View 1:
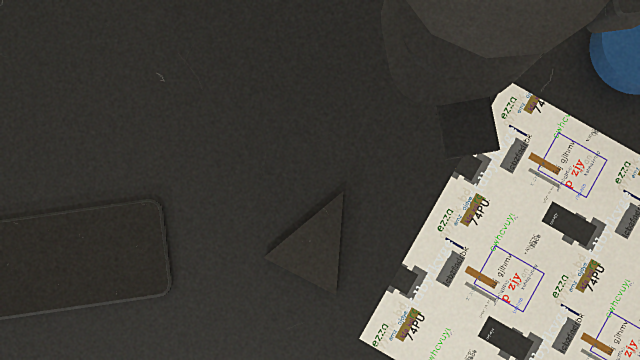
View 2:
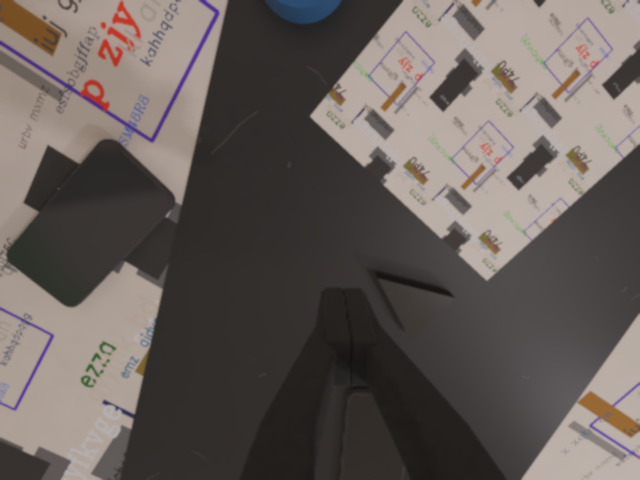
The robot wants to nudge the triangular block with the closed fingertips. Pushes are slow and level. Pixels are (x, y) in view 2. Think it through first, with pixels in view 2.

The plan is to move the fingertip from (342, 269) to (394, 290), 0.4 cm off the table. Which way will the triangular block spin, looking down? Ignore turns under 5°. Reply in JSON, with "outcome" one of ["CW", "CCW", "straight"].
Center of mass: (412, 302)
Looking along the push, its line passes 0.3 cm left of the center of mass.
The fingertip meets that side 52° from head-on, so it slides along it, and the force ends up left of the center of mass.
That turns it clockwise.
Answer: {"outcome": "CW"}
